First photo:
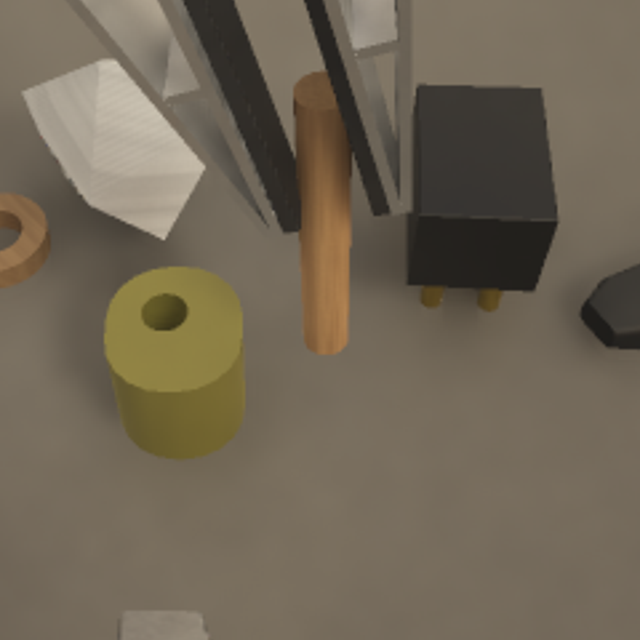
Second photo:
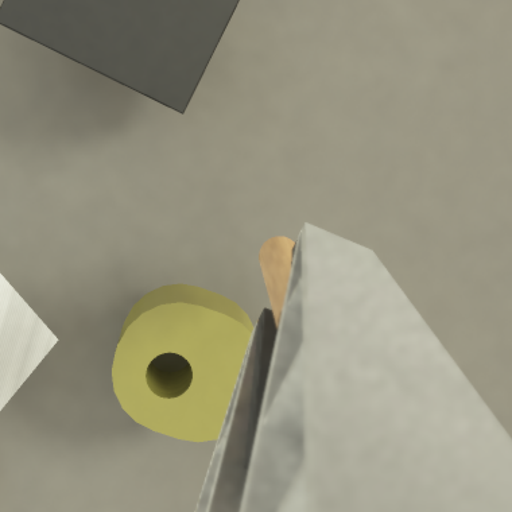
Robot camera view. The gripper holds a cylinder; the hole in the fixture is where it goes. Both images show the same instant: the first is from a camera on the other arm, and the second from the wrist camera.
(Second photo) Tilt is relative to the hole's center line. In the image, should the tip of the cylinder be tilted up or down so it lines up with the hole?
down

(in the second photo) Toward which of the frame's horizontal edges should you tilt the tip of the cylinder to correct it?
Toward the bottom edge

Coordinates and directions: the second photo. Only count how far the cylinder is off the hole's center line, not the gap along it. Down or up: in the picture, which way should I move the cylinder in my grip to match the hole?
down

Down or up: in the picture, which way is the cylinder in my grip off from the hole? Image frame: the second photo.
up

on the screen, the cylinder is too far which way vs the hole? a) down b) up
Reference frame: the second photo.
b

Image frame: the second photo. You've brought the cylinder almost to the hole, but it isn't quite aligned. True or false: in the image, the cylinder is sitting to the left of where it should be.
False

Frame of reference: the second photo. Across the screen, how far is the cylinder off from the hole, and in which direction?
20.6 mm to the right
